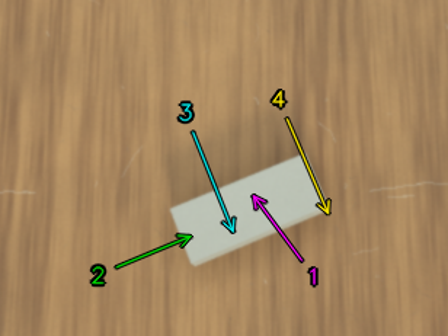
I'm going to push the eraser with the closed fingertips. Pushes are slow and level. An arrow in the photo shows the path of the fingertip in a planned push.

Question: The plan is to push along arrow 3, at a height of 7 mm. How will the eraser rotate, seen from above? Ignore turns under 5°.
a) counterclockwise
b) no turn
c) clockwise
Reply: a
